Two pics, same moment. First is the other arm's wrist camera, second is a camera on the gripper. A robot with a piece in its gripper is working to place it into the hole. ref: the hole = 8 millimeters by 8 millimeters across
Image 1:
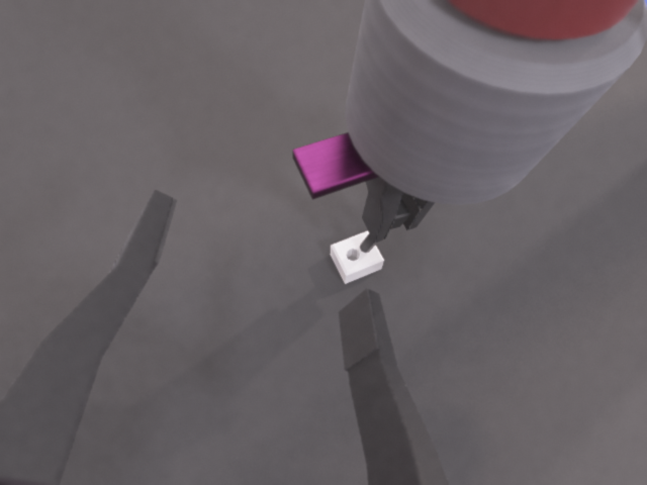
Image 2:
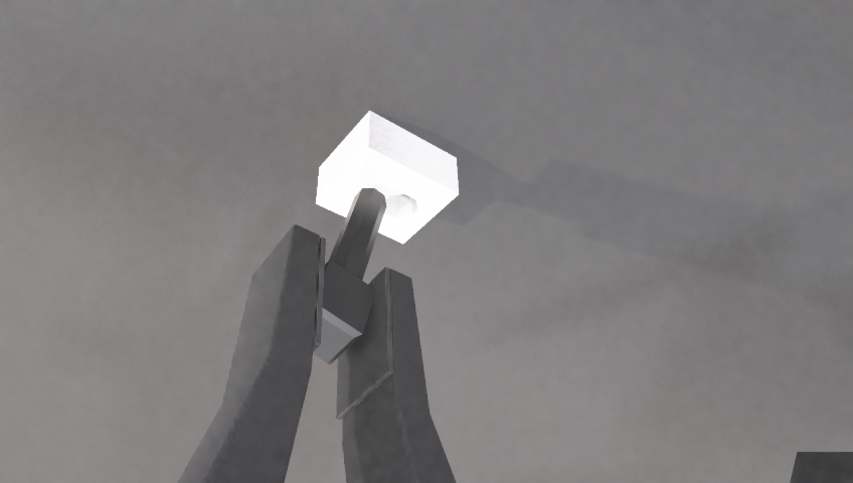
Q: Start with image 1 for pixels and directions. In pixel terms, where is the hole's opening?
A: (352, 254)

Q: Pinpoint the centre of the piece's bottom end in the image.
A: (364, 247)

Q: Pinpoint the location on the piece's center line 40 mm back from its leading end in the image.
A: (394, 212)

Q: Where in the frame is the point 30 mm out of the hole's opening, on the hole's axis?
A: (356, 229)

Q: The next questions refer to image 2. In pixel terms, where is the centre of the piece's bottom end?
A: (370, 200)

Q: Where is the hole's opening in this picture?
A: (400, 207)

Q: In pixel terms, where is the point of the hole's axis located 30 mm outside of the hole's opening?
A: (399, 315)

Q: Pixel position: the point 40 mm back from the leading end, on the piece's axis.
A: (327, 317)

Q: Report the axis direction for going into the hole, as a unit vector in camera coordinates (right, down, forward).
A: [-0.02, -0.76, 0.64]

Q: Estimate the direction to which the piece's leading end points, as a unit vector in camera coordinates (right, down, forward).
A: [0.13, -0.57, 0.81]

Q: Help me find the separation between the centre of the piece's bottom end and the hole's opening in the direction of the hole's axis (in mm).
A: 2.0 mm

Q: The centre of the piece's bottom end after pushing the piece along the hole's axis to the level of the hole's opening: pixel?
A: (371, 194)

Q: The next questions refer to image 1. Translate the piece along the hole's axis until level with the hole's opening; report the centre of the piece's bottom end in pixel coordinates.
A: (364, 249)

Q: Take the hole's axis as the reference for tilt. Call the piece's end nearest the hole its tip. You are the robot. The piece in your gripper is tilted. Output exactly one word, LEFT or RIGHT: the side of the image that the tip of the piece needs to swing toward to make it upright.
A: RIGHT

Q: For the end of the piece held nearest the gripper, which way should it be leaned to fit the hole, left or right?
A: left

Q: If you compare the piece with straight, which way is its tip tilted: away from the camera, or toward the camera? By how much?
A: Toward the camera, 4 degrees

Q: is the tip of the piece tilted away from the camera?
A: no

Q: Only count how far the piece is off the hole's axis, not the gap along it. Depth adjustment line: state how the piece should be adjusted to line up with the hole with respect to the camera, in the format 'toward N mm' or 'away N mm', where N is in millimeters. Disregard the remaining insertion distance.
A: toward 4.7 mm

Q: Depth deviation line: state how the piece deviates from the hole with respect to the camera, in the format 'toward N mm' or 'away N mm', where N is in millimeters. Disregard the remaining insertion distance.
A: away 4.7 mm

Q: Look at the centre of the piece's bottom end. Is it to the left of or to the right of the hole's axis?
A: Right

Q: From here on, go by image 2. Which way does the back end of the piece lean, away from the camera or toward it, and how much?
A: Toward the camera, 14 degrees.

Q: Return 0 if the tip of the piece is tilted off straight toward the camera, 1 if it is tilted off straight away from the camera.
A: 1
